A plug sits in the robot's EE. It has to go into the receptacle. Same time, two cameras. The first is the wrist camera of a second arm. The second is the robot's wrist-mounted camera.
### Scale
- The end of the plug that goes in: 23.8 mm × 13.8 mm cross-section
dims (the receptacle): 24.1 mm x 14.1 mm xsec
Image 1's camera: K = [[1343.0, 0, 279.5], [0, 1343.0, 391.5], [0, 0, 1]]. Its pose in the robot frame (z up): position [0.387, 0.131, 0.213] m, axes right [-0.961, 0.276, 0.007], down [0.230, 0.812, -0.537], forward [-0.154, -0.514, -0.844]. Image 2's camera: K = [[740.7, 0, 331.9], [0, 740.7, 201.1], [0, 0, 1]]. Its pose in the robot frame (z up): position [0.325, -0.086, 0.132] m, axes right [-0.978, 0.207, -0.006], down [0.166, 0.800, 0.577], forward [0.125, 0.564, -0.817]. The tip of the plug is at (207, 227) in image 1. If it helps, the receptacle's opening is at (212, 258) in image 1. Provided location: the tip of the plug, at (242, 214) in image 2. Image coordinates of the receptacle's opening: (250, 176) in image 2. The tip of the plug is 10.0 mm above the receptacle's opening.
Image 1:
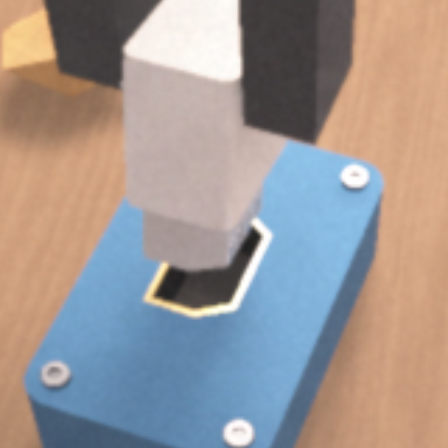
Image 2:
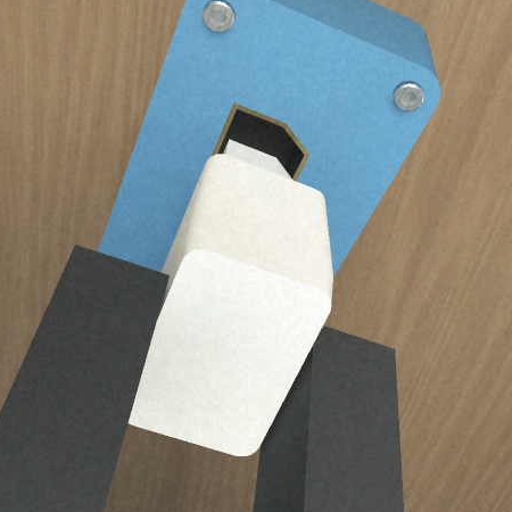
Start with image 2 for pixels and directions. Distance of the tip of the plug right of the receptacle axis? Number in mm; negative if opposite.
-0.3
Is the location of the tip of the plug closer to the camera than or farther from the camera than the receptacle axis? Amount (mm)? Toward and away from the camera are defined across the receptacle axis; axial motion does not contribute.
1.0 mm farther
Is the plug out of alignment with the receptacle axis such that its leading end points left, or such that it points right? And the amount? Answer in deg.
1° left
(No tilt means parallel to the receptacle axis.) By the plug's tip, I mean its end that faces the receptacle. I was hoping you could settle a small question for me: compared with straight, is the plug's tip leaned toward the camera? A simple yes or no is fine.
No
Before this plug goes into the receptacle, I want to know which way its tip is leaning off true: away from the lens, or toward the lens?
Away from the lens
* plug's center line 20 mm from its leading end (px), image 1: (209, 133)
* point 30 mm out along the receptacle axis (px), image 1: (205, 144)
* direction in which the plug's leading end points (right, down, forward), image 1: [-0.05, 0.68, 0.73]
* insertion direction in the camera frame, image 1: [-0.01, 0.54, 0.84]
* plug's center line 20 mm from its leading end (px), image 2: (234, 273)
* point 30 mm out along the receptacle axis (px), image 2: (230, 288)
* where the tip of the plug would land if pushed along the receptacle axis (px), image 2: (248, 181)
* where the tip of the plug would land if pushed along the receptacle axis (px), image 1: (210, 263)
